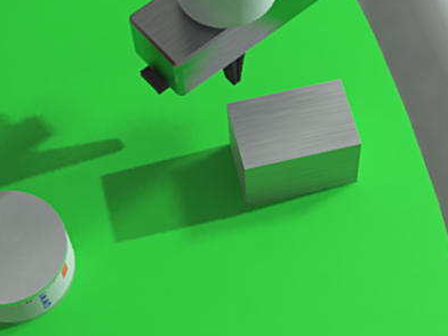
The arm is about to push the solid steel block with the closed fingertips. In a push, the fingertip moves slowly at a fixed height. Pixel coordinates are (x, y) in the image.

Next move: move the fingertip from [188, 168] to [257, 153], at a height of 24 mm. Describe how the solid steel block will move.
It slides along with almost no turn.
